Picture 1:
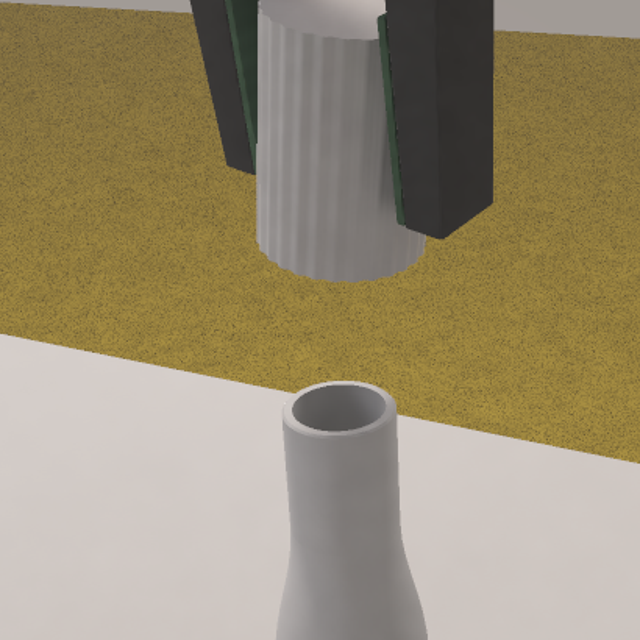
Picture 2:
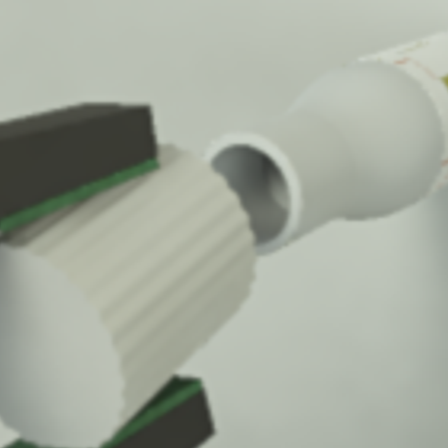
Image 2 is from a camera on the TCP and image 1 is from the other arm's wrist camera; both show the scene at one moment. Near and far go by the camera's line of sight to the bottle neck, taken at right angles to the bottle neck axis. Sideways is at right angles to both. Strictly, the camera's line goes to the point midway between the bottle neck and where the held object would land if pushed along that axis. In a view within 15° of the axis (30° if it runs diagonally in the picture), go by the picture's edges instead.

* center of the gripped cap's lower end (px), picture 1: [341, 238]
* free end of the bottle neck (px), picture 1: [339, 407]
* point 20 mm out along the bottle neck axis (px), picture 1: [331, 266]
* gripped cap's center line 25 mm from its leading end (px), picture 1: [350, 46]
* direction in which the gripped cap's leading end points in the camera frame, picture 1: [-0.06, 0.85, 0.52]
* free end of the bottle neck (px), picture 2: [246, 195]
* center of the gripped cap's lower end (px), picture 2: [174, 235]
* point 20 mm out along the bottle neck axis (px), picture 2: [170, 230]
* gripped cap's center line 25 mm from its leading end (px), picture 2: [56, 331]
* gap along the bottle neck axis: 23 mm
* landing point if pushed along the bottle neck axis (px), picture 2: [261, 193]
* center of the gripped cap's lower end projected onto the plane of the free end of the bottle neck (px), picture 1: [349, 400]
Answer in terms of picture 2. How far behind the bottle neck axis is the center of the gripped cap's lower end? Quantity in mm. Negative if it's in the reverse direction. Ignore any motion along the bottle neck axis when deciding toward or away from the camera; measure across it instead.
-2
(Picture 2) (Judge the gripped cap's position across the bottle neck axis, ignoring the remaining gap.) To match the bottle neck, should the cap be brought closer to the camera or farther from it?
Farther
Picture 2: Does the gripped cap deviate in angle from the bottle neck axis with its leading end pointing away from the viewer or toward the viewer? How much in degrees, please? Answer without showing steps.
toward, 5 deg
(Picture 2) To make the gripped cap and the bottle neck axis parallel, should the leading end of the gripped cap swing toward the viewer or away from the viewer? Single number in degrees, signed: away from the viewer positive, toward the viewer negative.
+5
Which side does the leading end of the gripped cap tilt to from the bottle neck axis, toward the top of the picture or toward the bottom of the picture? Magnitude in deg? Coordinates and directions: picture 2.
up, 8 deg
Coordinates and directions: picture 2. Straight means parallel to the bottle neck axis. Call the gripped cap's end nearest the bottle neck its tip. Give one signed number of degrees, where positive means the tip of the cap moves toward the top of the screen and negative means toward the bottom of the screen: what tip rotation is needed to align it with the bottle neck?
-8
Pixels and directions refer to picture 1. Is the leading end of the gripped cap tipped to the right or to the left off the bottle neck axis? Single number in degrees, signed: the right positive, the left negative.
-5
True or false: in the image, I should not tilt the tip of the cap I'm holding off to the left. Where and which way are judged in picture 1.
True
